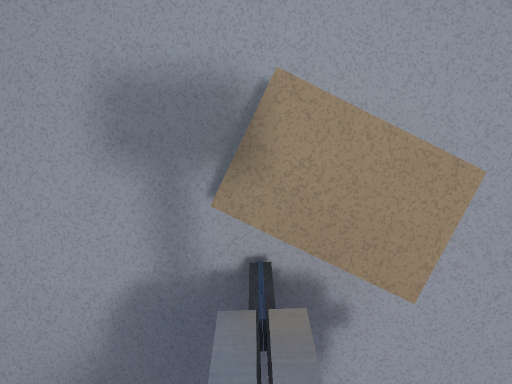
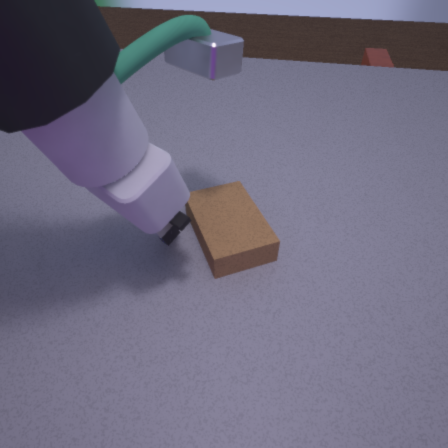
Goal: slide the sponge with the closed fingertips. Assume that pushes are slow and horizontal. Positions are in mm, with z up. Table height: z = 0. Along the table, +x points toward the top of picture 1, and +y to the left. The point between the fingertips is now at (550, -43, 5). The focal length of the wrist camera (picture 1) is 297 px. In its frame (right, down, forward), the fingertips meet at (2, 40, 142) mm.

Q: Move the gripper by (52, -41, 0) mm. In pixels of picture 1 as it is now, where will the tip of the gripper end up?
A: (350, 167)

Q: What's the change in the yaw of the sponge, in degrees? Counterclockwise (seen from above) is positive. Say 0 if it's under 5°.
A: 0
